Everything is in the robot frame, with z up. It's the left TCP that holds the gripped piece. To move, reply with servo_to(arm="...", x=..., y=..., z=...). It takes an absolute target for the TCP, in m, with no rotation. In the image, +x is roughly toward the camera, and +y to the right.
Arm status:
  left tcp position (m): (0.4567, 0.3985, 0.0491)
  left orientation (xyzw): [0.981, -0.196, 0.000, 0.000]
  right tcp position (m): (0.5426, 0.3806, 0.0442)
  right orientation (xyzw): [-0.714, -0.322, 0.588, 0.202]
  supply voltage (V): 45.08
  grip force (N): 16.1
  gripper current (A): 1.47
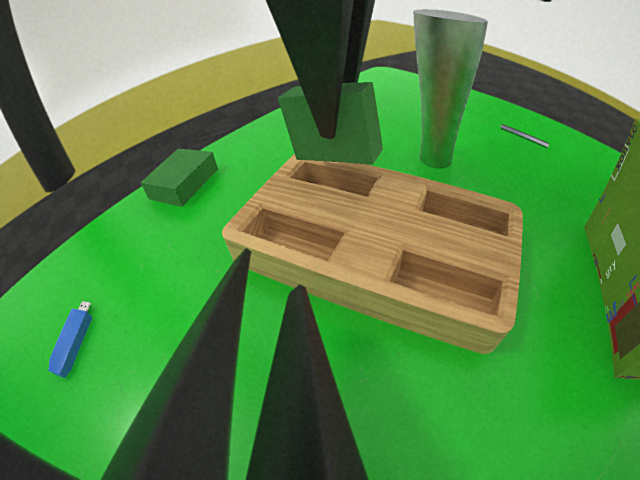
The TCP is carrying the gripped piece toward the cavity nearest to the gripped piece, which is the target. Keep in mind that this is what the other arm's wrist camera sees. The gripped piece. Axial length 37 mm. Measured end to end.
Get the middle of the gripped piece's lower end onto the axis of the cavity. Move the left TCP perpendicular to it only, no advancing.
servo_to(arm="left", x=0.4551, y=0.3946, z=0.0491)
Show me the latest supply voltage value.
45.08 V
